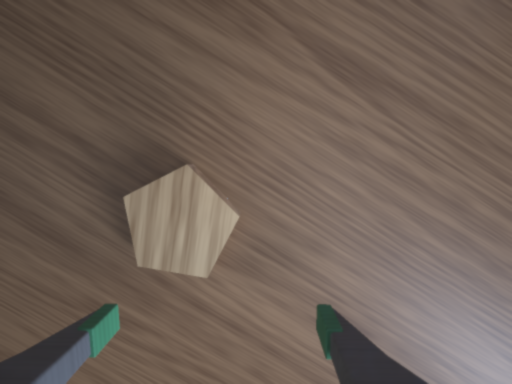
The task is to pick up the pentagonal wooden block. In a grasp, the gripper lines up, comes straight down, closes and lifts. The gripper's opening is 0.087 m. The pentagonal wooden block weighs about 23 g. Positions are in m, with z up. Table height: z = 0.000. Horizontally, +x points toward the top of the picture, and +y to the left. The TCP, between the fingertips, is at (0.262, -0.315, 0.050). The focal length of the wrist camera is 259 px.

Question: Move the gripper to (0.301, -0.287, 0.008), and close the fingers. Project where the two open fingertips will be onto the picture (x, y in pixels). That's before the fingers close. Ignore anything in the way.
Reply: (108, 211) and (254, 211)

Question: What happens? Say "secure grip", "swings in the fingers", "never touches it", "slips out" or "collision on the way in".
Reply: secure grip

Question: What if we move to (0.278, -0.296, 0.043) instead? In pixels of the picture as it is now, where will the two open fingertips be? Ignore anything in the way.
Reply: (86, 273) and (272, 274)

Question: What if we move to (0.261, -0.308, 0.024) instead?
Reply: (134, 289) and (293, 290)

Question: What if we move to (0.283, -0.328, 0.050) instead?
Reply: (147, 272) and (348, 272)

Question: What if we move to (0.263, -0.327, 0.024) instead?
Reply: (168, 287) and (329, 287)
